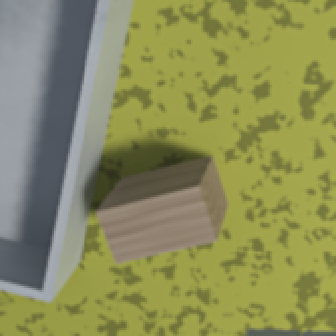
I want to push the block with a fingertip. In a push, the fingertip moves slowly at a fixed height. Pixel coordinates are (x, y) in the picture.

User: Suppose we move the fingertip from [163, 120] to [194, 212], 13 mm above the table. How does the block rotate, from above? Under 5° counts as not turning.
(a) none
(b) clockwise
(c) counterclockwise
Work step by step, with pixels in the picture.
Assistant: In the picture, it goes mostly down.
The center of mass is at [166, 207]. Projected to the push's height, it's at [168, 203].
The push's line passes right of the center of mass.
Pushing down, right of the center of mass, turns it clockwise.
Answer: b
